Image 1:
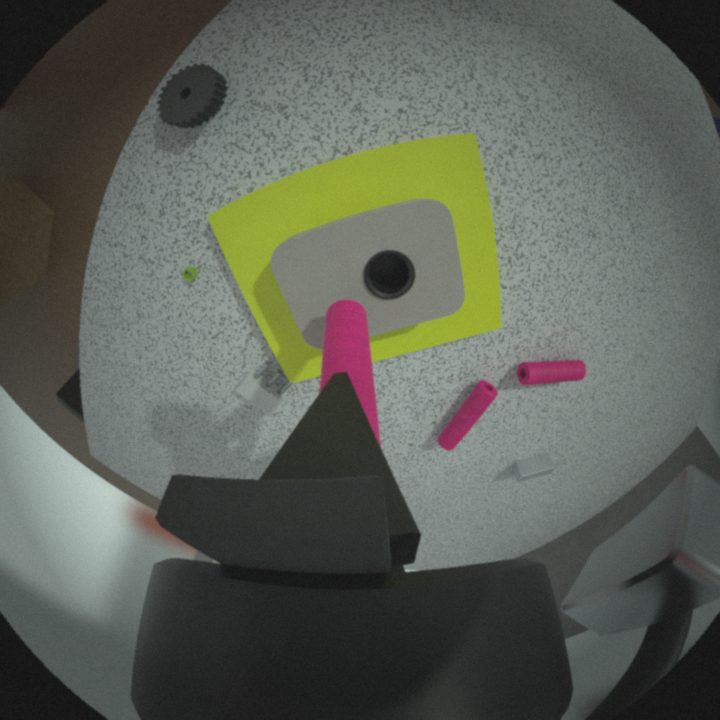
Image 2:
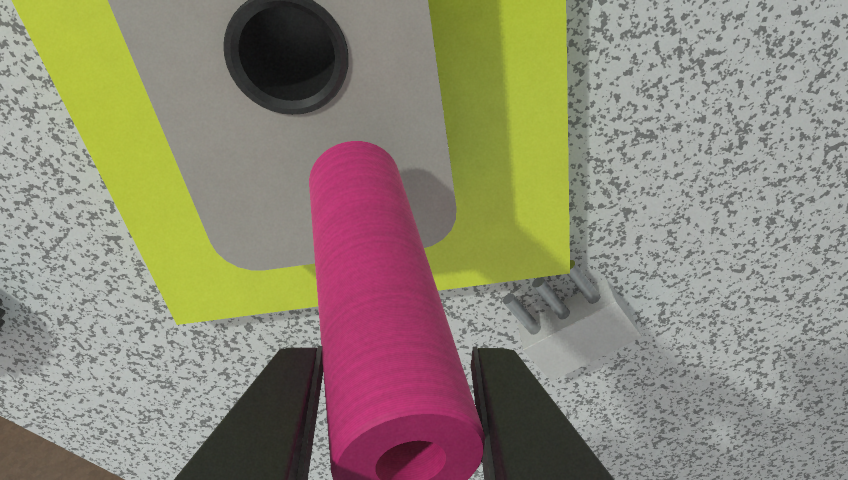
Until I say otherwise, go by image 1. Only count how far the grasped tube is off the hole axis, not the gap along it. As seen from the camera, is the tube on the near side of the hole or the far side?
far
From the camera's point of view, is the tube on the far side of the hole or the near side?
The far side
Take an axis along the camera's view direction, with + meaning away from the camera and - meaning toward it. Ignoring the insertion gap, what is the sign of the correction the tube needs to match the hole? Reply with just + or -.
-
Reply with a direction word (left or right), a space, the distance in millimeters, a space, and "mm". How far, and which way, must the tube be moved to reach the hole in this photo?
right 25.2 mm
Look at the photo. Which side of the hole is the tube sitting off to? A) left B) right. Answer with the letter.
A
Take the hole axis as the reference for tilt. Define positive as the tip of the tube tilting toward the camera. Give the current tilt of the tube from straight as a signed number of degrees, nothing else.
9
